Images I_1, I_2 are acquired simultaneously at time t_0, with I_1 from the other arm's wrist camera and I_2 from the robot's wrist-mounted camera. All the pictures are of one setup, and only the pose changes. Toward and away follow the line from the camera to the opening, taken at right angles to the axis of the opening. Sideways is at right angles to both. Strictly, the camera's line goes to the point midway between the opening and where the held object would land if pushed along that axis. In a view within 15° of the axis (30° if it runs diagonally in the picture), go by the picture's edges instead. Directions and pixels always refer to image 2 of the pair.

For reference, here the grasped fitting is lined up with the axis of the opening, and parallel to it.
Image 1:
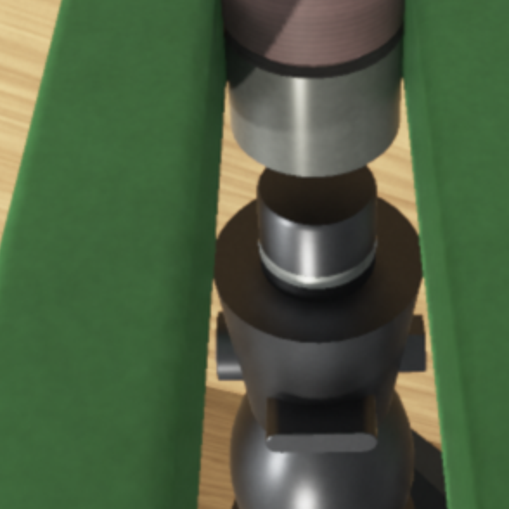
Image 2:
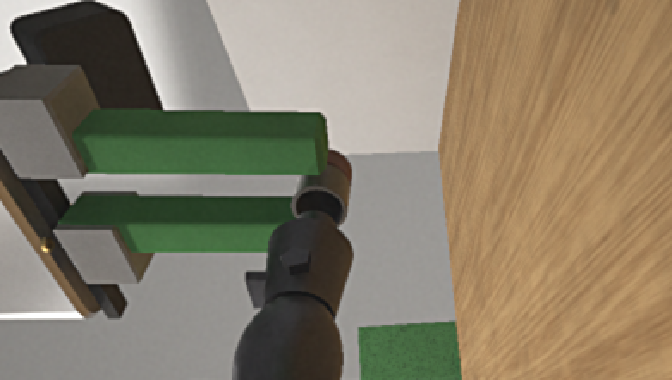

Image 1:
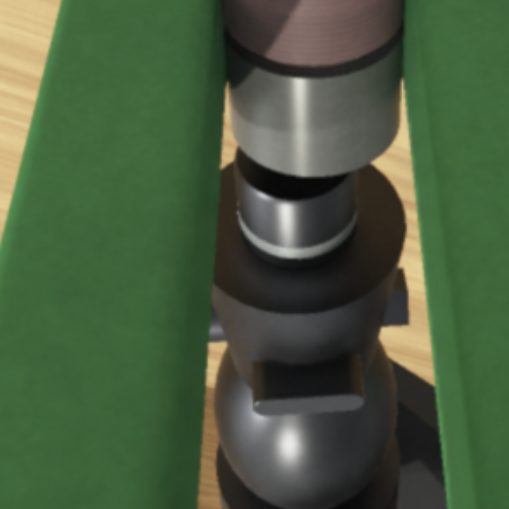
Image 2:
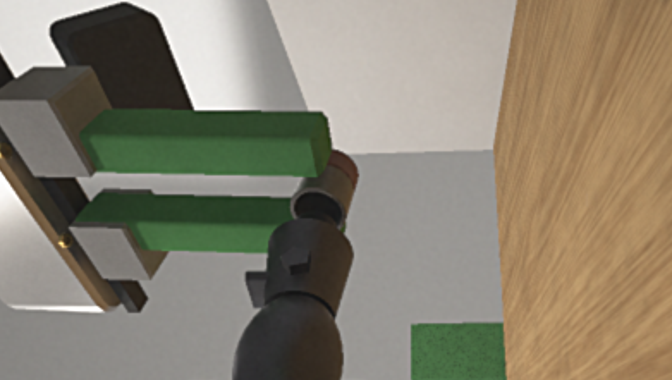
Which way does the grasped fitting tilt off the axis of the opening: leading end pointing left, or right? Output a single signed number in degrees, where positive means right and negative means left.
-5
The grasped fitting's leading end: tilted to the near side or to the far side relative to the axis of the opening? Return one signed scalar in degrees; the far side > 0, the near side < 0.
3
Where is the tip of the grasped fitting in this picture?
(316, 227)
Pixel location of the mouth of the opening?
(318, 212)

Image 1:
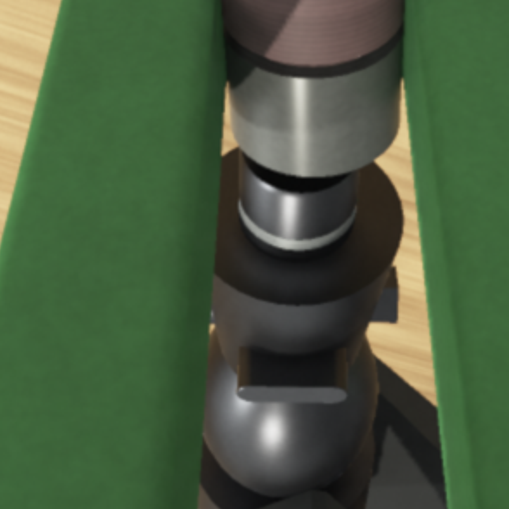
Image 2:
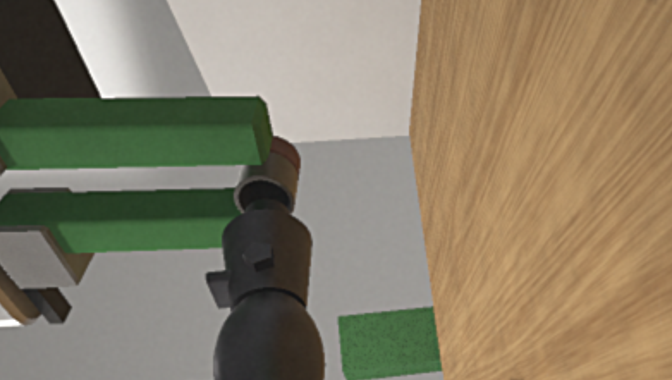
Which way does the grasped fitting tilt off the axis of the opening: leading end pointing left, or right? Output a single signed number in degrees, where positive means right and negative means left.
-8
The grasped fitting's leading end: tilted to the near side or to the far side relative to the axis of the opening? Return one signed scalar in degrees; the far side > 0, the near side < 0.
-1
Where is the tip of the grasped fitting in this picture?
(267, 215)
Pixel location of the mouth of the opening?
(264, 201)

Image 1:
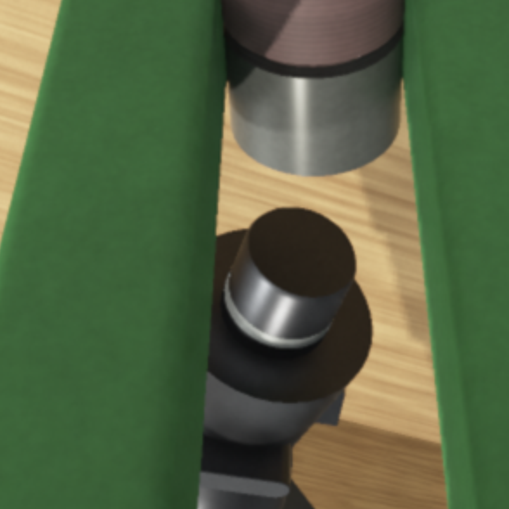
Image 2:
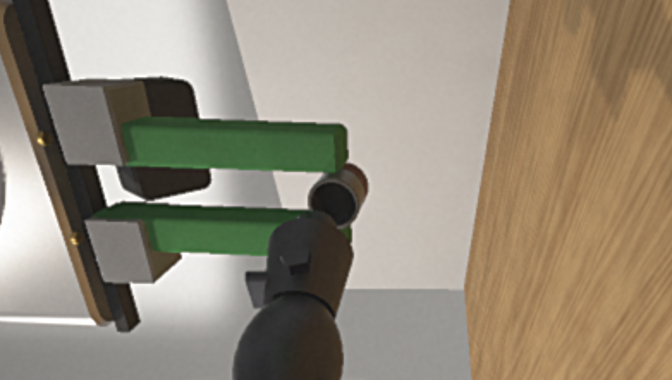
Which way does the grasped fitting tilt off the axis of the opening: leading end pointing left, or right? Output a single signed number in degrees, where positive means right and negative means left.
-4
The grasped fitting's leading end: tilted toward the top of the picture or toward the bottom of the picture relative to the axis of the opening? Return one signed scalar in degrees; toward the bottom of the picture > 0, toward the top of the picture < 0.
-17
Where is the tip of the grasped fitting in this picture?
(316, 227)
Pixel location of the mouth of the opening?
(333, 204)

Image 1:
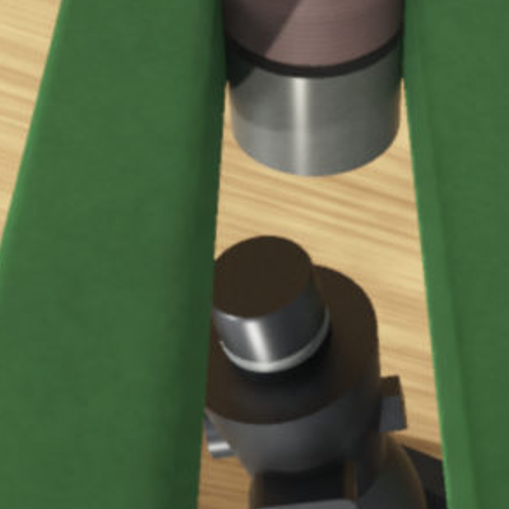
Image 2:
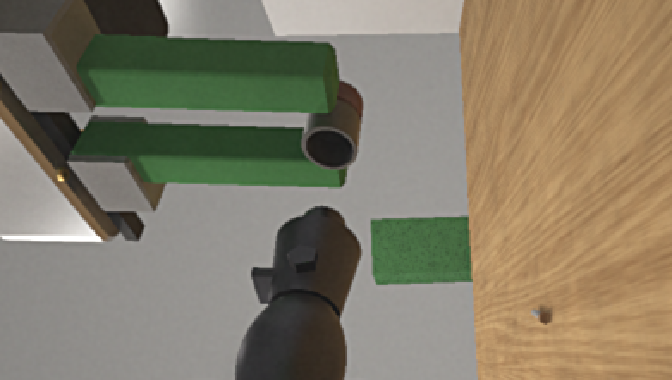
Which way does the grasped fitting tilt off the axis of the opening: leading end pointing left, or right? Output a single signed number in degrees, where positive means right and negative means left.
3
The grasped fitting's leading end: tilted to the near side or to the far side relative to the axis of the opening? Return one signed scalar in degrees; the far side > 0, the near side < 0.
10
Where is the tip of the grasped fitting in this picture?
(324, 222)
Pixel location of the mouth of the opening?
(329, 149)
